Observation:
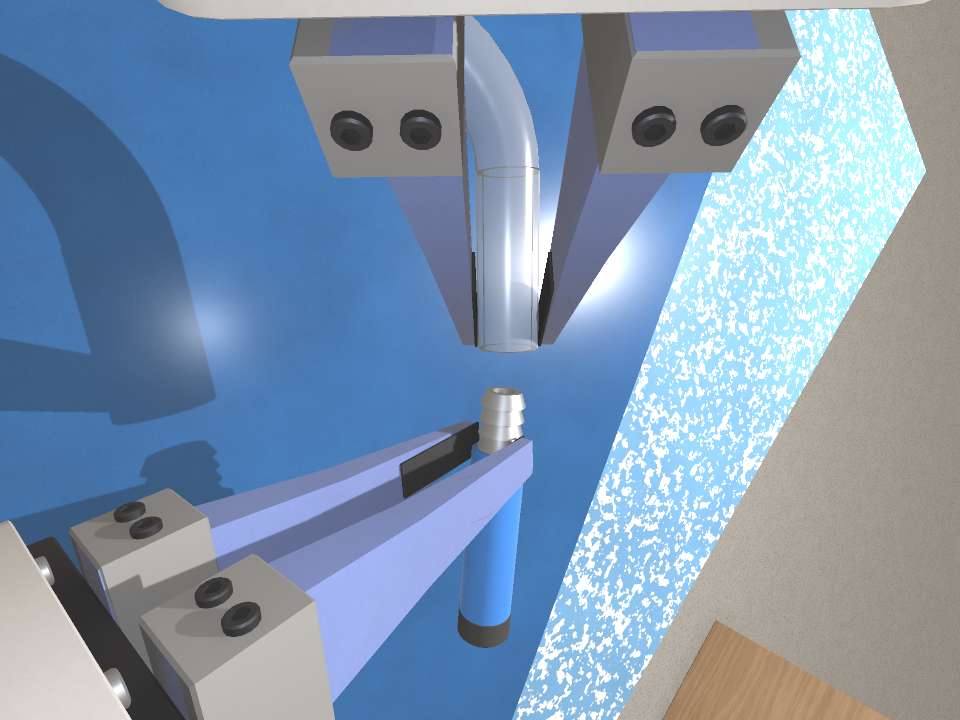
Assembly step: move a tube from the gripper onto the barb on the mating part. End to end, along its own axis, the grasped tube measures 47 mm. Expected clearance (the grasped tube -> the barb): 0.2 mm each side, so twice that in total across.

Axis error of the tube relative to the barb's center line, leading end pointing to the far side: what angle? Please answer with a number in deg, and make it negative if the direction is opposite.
+1

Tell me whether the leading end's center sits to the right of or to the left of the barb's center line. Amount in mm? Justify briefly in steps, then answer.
Leading end at x=507, y=347, barb at x=504, y=390
Gap along the axis ≈ 12.5 mm
Pushed straight on, it lands at x=504, y=391
Its miss has a component of 0.2 px left
Scale that way ≈ 3.51 px/mm
Offset = 0.2 / 3.51 = 0.1 mm
Answer: left, 0.1 mm

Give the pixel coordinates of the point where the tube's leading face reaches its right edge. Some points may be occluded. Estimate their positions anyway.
x=538, y=347

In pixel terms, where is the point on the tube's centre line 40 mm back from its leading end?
x=507, y=199

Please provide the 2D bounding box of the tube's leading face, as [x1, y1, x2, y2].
[477, 343, 538, 353]

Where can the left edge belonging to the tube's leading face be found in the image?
x=477, y=347

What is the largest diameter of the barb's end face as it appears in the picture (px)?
36 px

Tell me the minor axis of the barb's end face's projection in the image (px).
9 px

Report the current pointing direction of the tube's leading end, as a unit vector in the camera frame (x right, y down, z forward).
[0.01, 0.98, 0.19]

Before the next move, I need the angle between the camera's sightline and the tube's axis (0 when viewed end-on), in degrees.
81°

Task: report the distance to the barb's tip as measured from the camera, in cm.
14.5 cm

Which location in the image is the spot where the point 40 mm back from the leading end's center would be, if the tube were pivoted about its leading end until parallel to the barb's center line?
x=520, y=199
